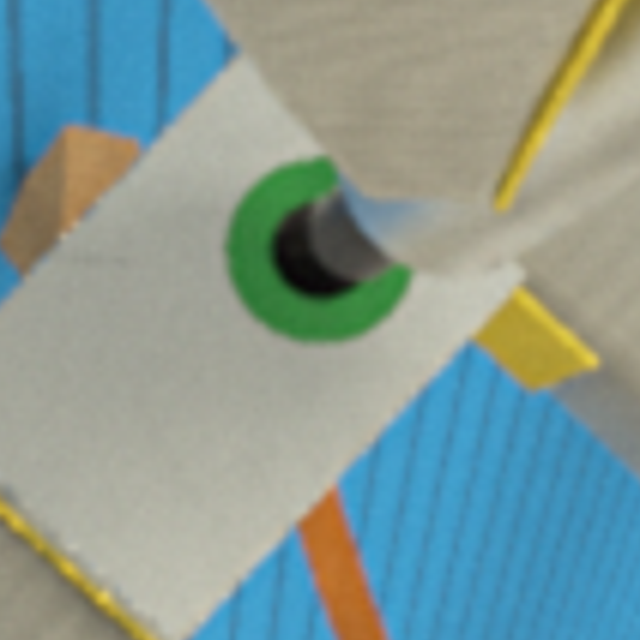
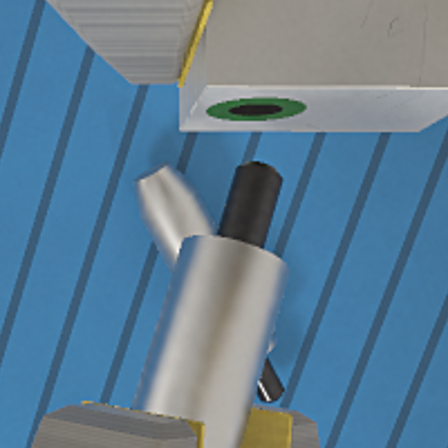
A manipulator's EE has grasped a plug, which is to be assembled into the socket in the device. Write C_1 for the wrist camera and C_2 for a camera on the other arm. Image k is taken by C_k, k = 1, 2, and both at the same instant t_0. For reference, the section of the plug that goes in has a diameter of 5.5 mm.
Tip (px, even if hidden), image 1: [347, 239]
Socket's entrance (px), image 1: [320, 250]
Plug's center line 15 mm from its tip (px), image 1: [479, 140]
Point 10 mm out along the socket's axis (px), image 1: [342, 209]
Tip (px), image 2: [261, 168]
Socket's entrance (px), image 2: [255, 109]
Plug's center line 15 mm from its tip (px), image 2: [225, 290]
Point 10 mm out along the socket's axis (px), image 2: [256, 195]
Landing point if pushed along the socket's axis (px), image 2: [260, 107]
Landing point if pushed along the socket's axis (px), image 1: [332, 267]
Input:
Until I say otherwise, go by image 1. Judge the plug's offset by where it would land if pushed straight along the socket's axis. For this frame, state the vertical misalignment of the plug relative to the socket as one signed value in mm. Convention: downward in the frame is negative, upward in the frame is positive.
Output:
-1.0 mm
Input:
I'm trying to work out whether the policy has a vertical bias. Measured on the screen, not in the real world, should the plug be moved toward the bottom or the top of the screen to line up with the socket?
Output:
Top
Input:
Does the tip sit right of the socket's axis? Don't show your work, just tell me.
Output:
Yes
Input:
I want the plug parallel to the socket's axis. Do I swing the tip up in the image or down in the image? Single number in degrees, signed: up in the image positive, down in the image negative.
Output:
+7
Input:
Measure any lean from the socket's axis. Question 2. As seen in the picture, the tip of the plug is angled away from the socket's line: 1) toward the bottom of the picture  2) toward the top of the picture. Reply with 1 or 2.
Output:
1
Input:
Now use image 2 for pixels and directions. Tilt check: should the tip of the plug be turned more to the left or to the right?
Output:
left
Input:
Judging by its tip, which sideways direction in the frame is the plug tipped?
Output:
Right
